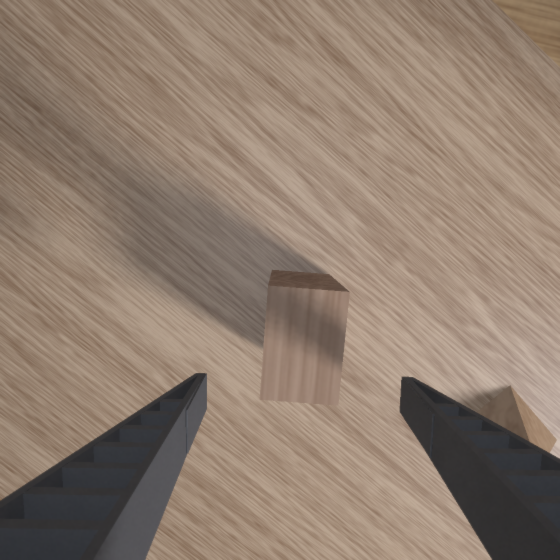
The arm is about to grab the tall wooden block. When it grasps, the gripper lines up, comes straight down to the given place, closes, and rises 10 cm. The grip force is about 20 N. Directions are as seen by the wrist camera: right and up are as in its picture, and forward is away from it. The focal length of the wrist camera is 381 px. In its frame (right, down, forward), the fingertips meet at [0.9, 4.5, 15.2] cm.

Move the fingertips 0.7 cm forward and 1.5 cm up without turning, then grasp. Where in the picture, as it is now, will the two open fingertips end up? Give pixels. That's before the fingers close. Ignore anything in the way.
[209, 348] and [393, 351]

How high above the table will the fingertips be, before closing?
7.2 cm

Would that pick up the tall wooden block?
No.

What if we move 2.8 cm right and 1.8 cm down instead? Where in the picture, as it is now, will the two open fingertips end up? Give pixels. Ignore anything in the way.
[277, 435] and [470, 439]

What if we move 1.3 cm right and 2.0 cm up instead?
[239, 340] and [433, 343]

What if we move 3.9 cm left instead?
[108, 390] and [301, 394]

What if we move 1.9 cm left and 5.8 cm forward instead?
[192, 360] and [331, 362]

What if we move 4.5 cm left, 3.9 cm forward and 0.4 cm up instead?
[131, 360] and [285, 363]

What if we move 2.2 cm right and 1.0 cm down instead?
[263, 415] and [456, 418]

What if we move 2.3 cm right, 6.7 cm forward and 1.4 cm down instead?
[270, 382] and [404, 384]

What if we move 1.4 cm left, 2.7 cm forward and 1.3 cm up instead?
[187, 347] and [351, 350]
